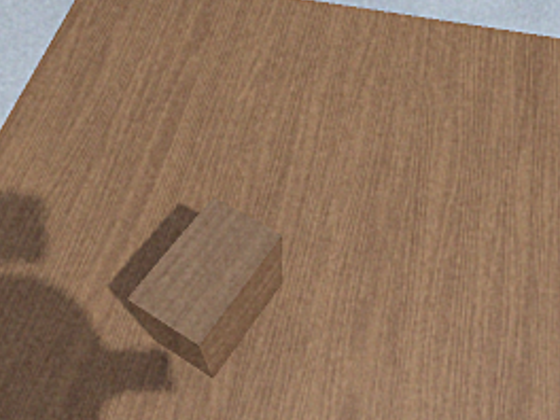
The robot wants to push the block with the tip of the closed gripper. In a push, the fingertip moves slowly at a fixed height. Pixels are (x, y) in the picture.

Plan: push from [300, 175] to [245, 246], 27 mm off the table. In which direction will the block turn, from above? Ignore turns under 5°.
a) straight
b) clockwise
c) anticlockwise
a
